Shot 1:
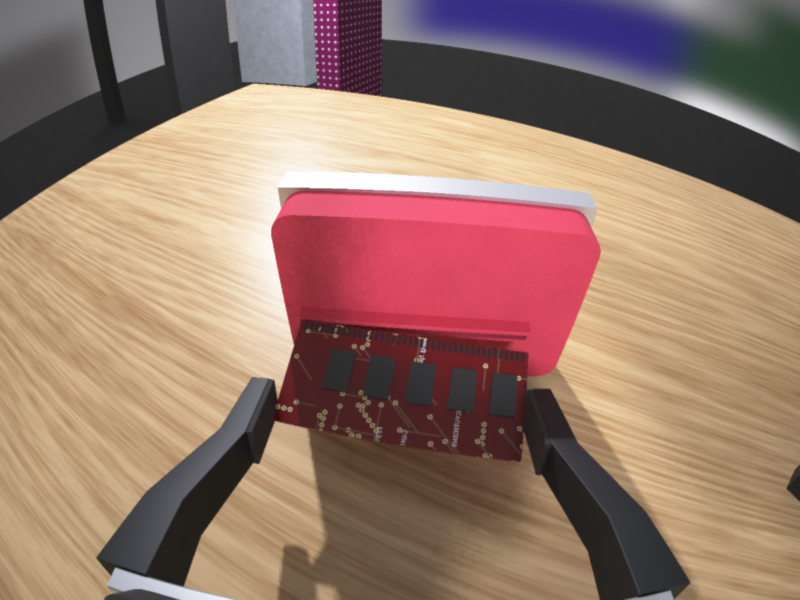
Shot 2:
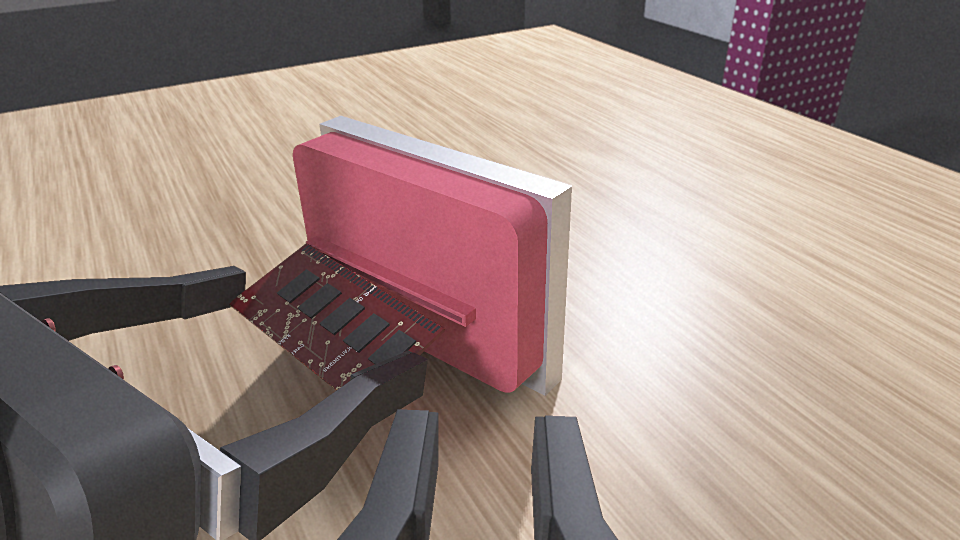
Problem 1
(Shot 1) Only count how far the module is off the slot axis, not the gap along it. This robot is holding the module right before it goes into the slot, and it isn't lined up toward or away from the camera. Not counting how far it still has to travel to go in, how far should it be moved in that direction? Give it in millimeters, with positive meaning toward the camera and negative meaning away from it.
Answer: -1 mm

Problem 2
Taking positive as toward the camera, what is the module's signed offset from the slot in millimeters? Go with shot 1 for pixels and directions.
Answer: +1 mm

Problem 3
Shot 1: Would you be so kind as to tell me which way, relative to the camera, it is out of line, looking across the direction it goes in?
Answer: Toward the camera

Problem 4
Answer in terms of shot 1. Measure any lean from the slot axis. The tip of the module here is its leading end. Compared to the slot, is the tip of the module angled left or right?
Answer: Right.

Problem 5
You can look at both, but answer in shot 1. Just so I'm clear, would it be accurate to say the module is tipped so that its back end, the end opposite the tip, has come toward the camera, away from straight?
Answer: No
